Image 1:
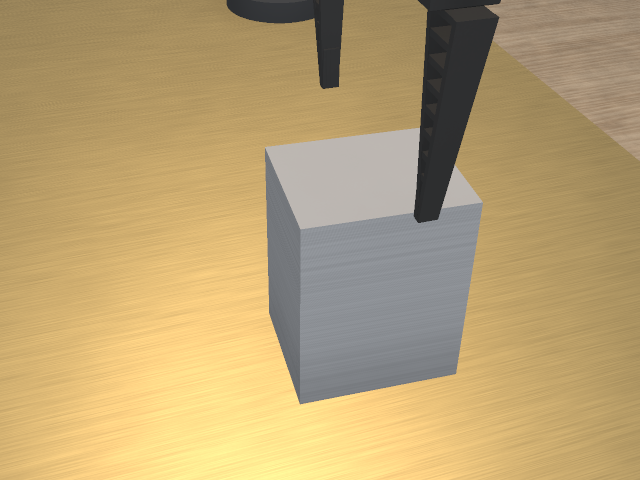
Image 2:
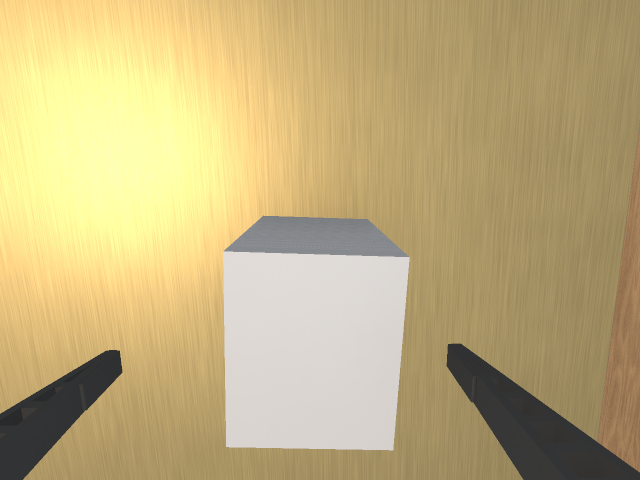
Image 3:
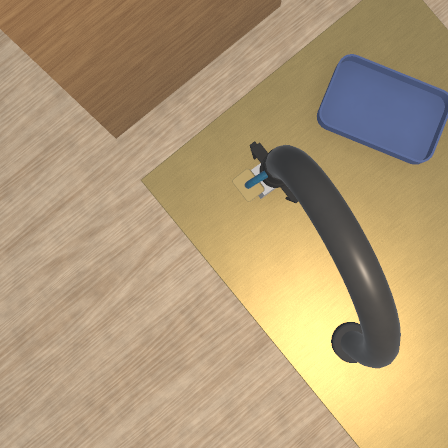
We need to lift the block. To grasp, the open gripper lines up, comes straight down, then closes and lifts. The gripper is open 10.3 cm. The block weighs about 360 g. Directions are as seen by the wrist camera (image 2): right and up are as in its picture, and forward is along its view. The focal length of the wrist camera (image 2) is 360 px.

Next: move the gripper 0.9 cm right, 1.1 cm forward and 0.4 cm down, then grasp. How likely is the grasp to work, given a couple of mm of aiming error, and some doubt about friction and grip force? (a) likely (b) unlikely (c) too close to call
c

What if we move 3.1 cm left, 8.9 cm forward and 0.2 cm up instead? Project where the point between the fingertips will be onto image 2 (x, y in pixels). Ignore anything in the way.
(245, 302)

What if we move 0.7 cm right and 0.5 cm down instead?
(306, 374)

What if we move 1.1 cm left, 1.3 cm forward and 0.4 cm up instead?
(256, 335)
